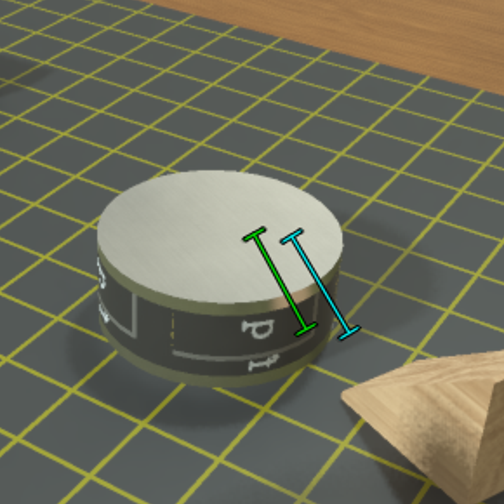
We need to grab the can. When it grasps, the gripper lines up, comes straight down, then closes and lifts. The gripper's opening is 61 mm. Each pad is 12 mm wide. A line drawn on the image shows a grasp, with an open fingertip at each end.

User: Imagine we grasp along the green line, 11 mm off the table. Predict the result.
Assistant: A finger hits the can on the way in.
